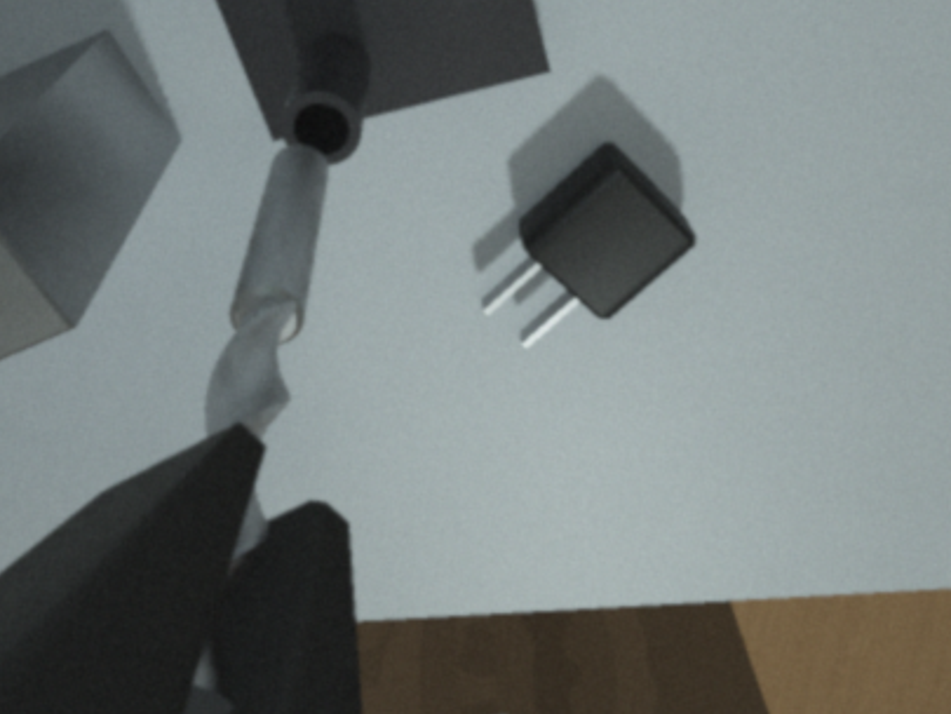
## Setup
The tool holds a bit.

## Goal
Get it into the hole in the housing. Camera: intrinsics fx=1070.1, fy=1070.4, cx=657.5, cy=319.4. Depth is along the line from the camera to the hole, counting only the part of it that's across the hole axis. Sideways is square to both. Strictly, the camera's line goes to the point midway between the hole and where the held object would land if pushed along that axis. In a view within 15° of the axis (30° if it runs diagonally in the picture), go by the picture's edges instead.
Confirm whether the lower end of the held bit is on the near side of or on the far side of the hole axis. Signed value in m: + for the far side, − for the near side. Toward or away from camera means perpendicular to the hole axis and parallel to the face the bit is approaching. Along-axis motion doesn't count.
0.0021
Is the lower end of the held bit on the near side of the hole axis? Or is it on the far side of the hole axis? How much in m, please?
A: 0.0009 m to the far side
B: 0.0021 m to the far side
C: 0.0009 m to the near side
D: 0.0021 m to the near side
B
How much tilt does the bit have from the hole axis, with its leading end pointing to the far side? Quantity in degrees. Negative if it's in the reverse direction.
-2
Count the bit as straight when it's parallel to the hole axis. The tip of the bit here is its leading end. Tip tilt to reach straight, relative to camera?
2° away from the camera.
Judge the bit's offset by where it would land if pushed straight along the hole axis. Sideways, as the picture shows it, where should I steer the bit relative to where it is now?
Further right
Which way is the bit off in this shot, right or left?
It's off to the left.
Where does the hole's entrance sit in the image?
[321, 129]
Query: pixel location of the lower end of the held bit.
[300, 168]
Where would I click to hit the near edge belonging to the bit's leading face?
[305, 148]
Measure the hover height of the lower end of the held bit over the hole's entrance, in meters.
0.0140 m
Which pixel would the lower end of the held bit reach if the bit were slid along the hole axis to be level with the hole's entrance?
[308, 138]
